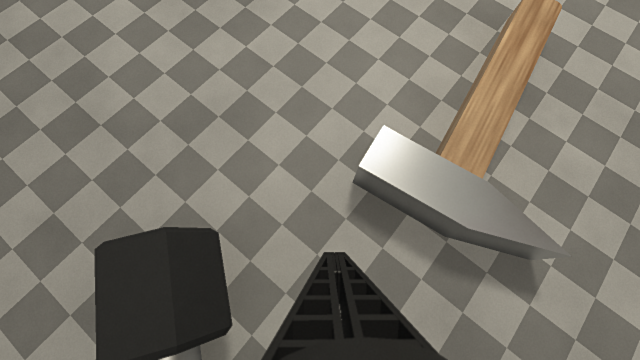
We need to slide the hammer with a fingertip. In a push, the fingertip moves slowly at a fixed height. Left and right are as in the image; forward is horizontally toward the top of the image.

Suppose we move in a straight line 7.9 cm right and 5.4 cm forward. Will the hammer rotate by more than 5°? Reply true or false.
false

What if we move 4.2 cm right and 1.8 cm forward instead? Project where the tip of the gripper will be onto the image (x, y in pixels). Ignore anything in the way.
(413, 229)
